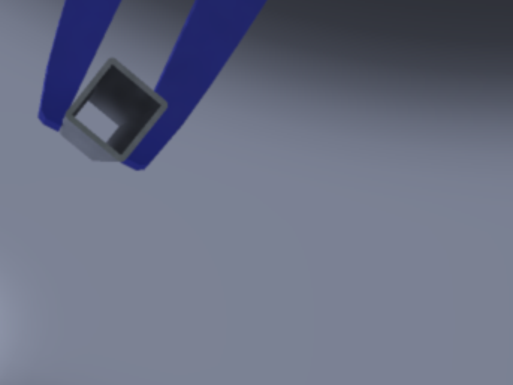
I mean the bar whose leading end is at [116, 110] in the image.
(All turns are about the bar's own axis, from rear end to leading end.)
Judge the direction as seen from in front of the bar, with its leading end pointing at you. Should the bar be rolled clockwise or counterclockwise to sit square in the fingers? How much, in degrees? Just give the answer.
counterclockwise, 13°

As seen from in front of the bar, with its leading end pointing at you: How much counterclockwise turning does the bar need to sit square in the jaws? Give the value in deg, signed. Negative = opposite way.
13

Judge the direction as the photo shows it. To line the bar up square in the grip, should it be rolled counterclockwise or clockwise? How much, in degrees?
counterclockwise, 13°
